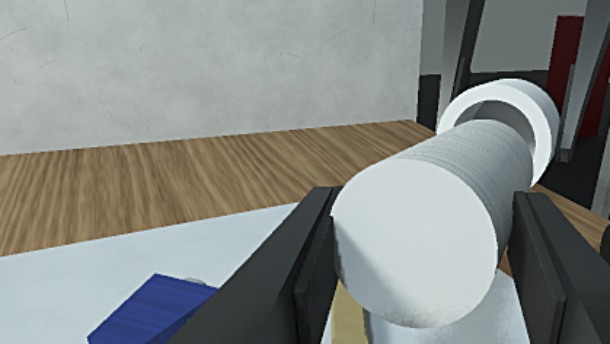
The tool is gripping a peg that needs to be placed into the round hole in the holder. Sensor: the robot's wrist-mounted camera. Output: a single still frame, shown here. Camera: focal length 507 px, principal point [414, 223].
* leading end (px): [482, 170]
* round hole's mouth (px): [491, 144]
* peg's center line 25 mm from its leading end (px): [466, 187]
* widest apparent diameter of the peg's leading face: 100 px
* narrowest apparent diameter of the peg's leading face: 98 px
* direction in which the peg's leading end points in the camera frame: [0.29, -0.28, 0.92]
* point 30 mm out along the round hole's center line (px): [471, 159]
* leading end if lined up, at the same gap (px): [462, 166]
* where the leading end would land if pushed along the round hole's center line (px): [508, 146]

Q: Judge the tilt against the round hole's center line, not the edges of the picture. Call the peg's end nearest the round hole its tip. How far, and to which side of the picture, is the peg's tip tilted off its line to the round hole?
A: 4° to the left

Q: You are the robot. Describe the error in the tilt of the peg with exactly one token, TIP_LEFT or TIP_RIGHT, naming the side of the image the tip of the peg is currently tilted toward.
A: TIP_LEFT

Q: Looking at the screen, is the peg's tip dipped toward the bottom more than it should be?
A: Yes

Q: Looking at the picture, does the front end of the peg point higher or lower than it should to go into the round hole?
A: lower

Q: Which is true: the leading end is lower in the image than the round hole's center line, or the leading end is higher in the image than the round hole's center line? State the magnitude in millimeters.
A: 0 mm
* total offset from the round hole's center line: 7 mm
